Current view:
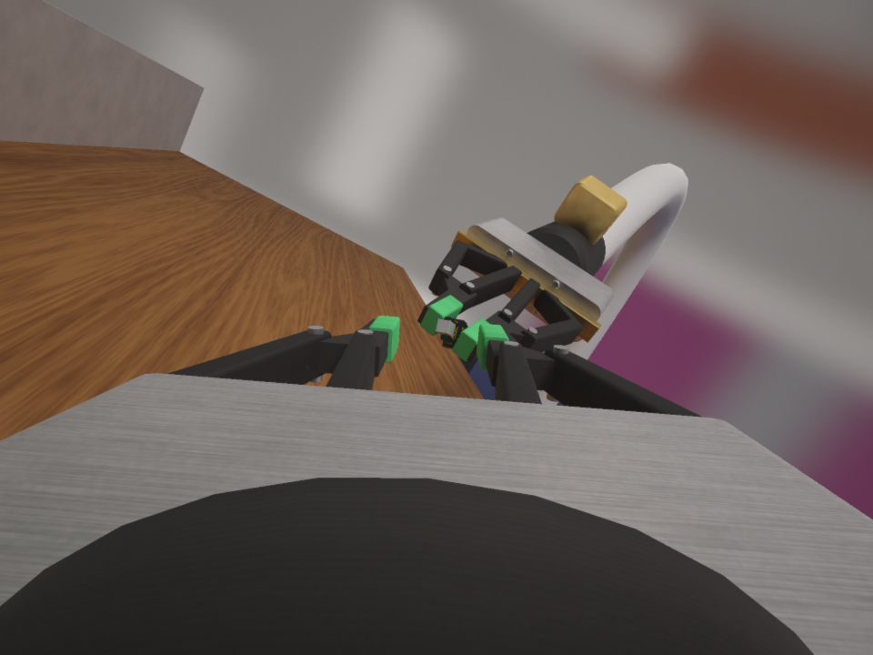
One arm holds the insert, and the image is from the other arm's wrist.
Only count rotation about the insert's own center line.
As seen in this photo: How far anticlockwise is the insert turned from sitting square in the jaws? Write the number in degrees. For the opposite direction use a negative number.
27
